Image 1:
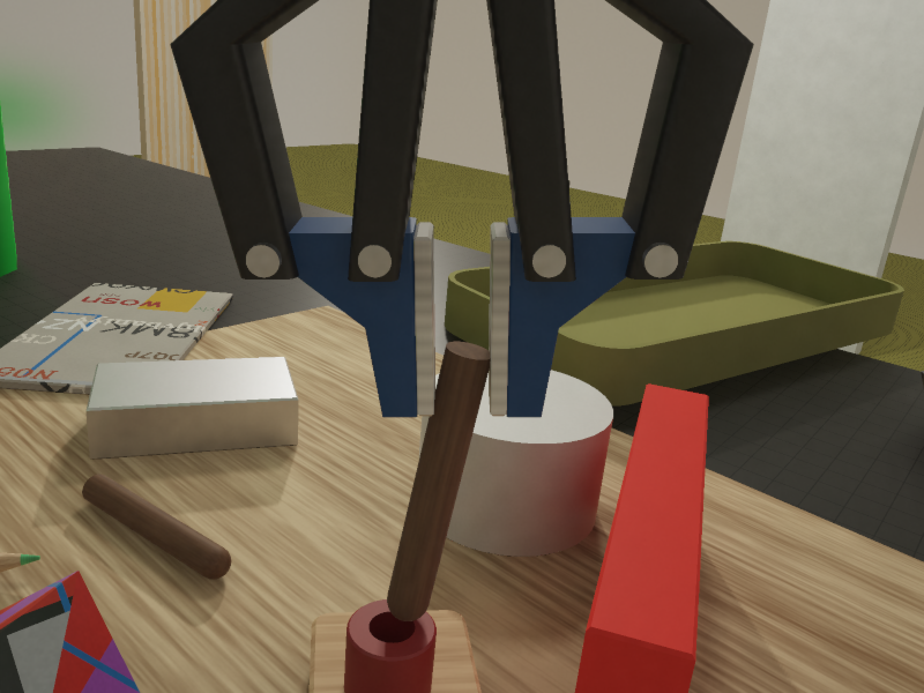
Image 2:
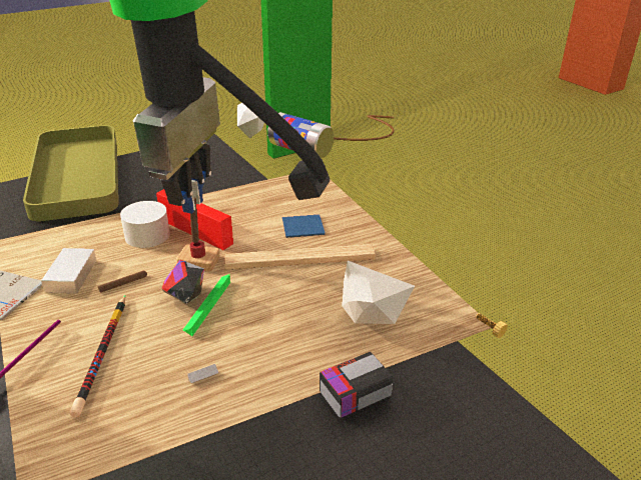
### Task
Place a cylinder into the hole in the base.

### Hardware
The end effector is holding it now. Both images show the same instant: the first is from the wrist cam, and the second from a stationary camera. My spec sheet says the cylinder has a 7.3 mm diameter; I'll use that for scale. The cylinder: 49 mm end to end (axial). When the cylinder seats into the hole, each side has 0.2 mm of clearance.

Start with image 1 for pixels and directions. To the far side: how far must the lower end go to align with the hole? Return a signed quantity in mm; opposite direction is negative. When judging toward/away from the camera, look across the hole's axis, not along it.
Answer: -2.5
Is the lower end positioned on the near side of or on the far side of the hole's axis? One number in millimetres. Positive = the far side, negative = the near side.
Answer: 2.5
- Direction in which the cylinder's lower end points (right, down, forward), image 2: [-0.02, 0.90, 0.43]
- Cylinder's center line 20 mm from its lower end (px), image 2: (194, 225)
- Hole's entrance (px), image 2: (197, 244)
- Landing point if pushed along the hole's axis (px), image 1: (404, 617)
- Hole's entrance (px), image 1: (391, 626)
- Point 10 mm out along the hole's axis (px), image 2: (196, 236)
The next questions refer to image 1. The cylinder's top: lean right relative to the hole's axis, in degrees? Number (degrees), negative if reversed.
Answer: 8
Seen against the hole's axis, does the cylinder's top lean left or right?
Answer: Right
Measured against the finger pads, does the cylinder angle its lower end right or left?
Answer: Left
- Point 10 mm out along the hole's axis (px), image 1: (395, 577)
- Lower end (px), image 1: (404, 616)
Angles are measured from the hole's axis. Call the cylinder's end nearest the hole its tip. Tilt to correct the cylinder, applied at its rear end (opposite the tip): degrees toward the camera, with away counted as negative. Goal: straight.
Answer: 2°
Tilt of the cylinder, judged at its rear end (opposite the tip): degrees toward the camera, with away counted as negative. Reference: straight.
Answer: -2°
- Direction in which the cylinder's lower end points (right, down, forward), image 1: [-0.22, 0.92, 0.31]
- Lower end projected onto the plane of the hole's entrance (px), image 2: (195, 242)
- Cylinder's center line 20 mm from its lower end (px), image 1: (428, 515)
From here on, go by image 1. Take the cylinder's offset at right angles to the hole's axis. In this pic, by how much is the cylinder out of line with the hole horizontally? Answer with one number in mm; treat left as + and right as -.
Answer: -1.9 mm
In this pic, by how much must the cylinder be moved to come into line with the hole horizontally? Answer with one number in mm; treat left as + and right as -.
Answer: +1.9 mm
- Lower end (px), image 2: (195, 242)
